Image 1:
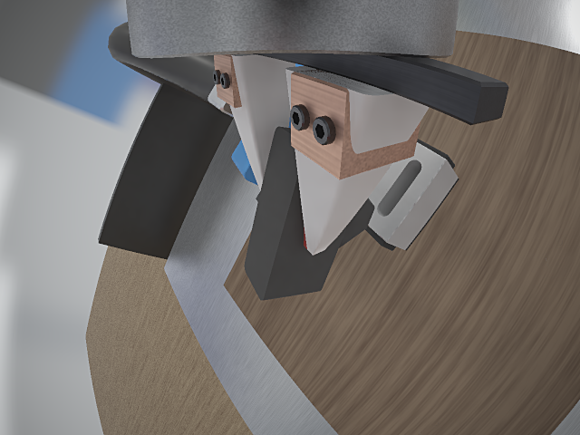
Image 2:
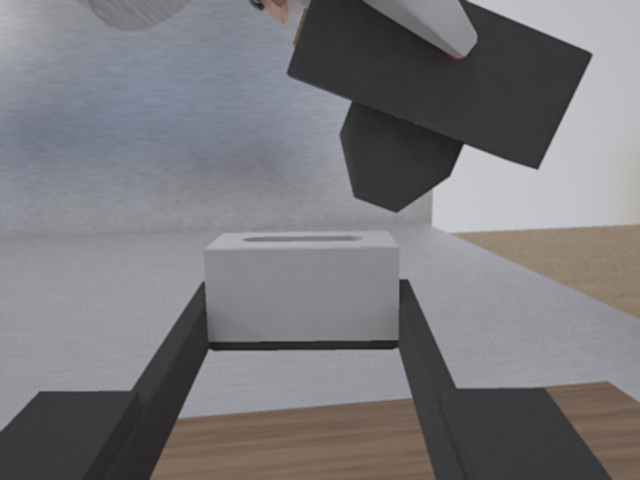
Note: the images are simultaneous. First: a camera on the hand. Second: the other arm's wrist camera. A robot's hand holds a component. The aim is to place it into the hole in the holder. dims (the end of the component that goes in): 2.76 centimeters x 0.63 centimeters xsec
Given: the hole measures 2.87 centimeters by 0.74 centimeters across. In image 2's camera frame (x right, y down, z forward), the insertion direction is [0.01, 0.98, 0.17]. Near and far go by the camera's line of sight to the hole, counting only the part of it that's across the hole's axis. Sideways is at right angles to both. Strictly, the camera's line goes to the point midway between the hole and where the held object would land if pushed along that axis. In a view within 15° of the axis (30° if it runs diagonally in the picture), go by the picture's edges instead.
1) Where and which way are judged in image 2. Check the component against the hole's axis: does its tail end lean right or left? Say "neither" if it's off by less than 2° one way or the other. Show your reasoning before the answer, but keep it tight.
Tip at [375, 204]
30 mm back along its center line: [425, 79]
If it were straight, that would be at [376, 72]
The difference has a component of 48.7 px right
At about 4.49 px/mm, that's 48.7 / 4.49 = 10.8 mm
Its tail end leans asin(10.8 / 30) = 21° that way, so its tip points left
=> Right
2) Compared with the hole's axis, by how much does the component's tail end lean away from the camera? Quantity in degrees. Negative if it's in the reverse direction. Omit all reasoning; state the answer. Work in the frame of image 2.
-4
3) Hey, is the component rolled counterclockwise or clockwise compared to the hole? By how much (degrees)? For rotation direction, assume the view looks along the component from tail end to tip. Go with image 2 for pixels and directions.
Counterclockwise, 2°
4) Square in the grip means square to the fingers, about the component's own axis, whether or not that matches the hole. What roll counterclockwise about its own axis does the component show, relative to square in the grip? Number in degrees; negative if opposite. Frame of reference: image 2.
1
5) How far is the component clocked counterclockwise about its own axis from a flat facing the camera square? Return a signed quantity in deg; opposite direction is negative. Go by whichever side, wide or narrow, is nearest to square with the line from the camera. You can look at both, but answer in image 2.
10
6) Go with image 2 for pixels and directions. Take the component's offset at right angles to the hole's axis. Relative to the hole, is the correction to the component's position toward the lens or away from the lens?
Toward the lens
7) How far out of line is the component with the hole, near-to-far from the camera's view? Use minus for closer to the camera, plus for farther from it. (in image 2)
+1.5 mm
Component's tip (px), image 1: [368, 217]
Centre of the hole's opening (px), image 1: [399, 188]
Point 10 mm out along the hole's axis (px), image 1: [389, 179]
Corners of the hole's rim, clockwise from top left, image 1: [412, 157], [424, 165], [385, 219], [374, 209]
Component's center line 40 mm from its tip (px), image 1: [282, 218]
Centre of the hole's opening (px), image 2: [303, 238]
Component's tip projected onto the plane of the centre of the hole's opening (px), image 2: [375, 237]
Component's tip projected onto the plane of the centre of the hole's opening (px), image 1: [377, 221]
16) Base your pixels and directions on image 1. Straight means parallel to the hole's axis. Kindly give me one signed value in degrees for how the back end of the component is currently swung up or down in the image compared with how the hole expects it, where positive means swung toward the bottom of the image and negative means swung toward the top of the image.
+21°
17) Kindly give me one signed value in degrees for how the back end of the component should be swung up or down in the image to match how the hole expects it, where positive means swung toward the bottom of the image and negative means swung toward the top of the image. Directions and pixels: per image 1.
-21°
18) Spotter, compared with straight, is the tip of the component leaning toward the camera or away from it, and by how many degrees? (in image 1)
Toward the camera, 6°
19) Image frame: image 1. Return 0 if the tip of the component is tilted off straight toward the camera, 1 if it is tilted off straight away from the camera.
0
